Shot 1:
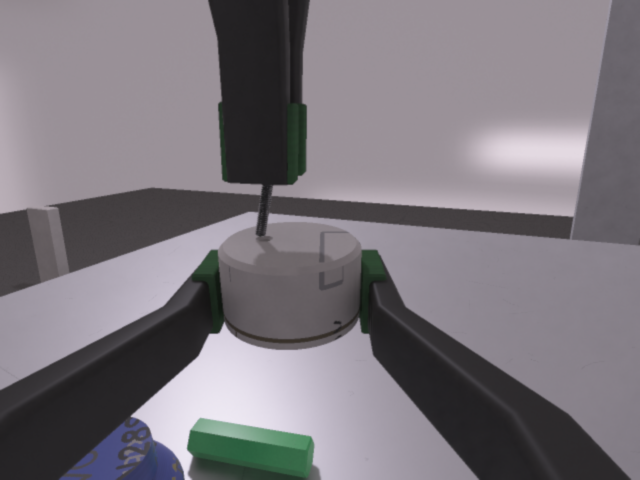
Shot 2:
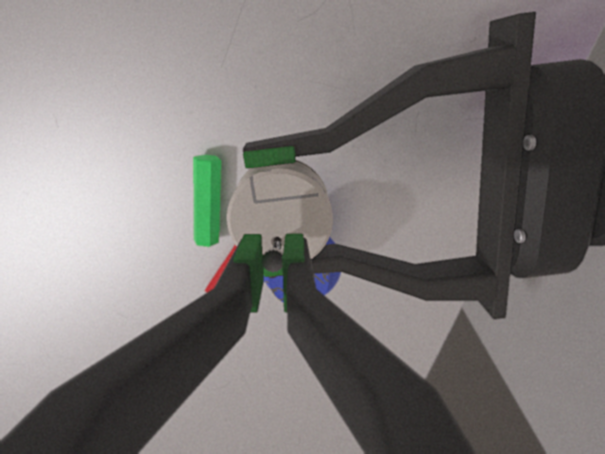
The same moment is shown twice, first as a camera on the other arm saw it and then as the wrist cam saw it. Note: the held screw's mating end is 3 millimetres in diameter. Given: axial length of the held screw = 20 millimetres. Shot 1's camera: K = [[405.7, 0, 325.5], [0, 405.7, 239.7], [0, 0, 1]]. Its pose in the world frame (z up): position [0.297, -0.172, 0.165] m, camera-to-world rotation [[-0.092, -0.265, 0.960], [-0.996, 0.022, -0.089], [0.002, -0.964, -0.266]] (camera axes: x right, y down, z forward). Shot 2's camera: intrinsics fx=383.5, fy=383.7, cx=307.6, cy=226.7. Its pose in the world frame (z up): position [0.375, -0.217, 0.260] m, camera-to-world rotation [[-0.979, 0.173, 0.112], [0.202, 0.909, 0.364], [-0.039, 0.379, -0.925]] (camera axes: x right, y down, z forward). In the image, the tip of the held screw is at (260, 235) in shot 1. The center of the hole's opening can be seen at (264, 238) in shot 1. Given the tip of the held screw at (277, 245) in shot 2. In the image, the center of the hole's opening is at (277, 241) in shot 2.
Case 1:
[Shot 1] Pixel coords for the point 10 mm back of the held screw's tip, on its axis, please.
(265, 198)

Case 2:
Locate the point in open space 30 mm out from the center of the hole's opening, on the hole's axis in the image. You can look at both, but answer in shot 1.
(258, 120)

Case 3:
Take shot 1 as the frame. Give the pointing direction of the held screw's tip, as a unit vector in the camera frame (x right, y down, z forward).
[-0.19, 0.92, 0.33]

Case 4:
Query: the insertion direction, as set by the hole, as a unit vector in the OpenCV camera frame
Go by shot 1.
[0.00, 0.94, 0.34]

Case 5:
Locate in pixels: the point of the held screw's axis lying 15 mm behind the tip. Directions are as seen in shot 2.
(274, 256)

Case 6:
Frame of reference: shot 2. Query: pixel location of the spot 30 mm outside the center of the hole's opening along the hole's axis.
(273, 285)

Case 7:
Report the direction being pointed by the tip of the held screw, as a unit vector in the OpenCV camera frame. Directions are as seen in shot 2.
[-0.01, -0.19, 0.98]

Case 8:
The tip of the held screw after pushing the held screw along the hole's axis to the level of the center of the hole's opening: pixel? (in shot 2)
(277, 244)

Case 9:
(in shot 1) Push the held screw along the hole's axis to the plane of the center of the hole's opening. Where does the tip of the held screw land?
(260, 238)

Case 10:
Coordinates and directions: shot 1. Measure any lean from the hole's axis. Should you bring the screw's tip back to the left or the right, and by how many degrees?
The right, 11°

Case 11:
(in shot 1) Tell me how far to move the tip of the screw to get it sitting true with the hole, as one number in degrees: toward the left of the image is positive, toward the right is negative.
-11°

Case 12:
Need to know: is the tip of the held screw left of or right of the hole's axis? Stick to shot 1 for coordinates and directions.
Left
